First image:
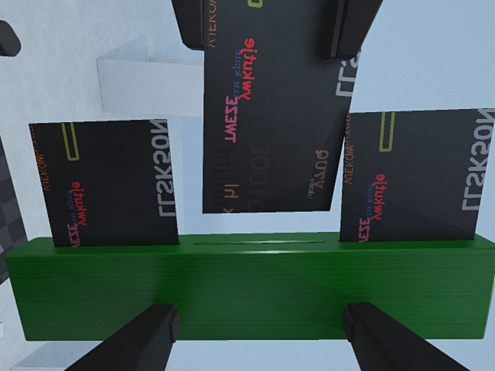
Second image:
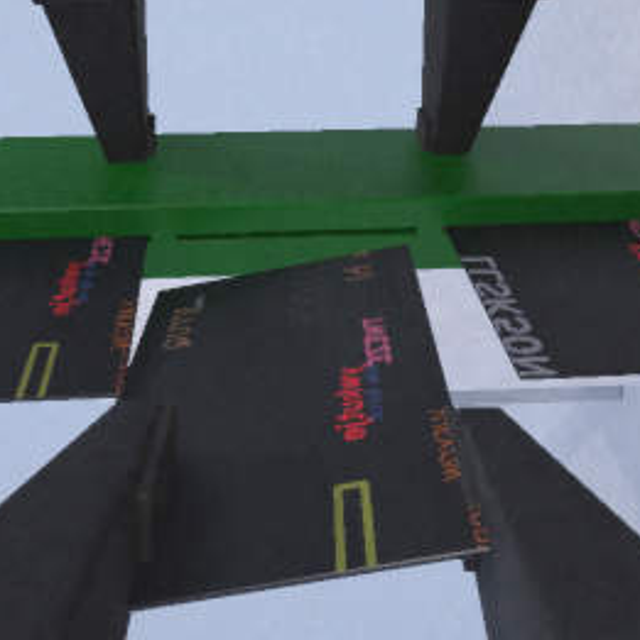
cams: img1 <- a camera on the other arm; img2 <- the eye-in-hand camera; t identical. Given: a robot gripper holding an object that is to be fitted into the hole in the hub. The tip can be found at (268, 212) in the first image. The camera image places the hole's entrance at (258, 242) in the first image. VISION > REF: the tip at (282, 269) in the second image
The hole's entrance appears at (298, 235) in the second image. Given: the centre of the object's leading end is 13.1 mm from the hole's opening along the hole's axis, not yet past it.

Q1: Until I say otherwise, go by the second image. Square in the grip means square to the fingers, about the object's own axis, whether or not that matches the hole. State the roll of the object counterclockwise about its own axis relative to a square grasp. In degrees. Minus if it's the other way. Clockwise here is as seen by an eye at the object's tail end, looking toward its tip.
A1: 12

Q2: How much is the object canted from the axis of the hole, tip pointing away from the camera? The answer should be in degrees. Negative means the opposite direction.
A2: 8

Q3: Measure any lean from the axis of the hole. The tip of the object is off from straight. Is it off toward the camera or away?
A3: away

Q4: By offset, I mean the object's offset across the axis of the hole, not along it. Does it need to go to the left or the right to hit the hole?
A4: right

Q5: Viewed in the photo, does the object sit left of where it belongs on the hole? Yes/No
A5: Yes

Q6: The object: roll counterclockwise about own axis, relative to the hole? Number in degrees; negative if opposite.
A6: 12

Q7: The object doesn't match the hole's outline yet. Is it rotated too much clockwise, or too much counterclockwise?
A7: It's rotated too much counterclockwise.

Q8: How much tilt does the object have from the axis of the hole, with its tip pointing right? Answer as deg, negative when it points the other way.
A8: 5

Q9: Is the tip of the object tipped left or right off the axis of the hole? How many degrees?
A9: 5° right

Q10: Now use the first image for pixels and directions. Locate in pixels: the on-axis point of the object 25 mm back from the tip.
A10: (275, 152)

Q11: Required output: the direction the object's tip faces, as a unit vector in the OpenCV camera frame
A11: [-0.07, 0.93, 0.35]

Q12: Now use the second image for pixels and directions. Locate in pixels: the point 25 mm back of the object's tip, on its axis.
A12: (278, 327)

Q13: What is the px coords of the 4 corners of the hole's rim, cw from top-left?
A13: (180, 236), (414, 228), (413, 234), (180, 241)

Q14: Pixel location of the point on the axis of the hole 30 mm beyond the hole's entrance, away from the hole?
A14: (312, 312)

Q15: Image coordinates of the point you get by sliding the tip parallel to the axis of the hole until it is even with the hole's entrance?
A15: (278, 237)

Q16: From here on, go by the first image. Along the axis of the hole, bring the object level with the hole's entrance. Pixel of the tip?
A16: (269, 241)
